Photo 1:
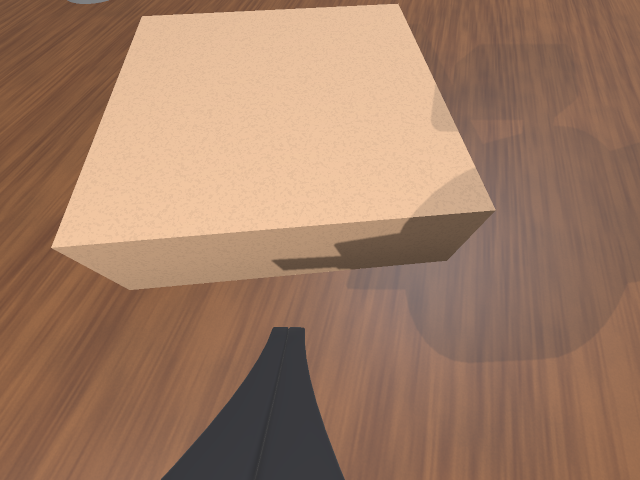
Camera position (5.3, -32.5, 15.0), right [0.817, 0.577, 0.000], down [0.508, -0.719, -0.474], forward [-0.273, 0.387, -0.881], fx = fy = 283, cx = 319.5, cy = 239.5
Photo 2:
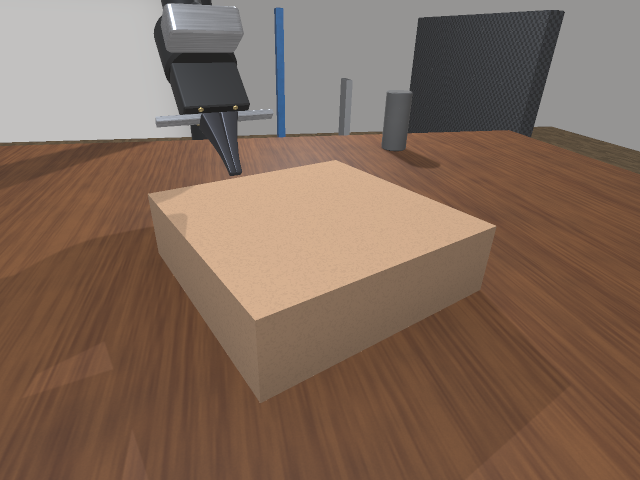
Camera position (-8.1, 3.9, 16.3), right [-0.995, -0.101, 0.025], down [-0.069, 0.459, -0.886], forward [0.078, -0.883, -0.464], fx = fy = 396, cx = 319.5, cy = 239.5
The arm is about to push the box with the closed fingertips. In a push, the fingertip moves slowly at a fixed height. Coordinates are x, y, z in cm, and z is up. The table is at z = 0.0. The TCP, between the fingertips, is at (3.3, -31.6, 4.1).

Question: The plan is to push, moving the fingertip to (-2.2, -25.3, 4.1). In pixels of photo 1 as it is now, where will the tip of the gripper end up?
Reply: (280, 163)

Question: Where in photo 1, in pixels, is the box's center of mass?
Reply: (281, 128)

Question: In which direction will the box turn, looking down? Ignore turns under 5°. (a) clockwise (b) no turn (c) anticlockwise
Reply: b
